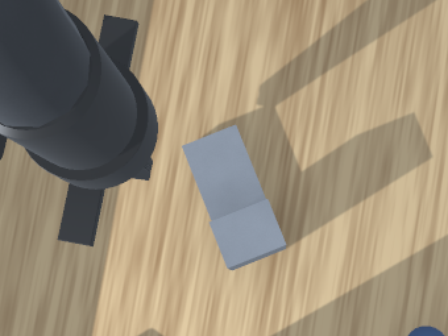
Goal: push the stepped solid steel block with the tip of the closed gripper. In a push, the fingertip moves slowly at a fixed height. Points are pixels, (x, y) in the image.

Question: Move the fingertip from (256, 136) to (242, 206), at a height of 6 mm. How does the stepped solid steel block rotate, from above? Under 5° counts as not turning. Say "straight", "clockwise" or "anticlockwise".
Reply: anticlockwise
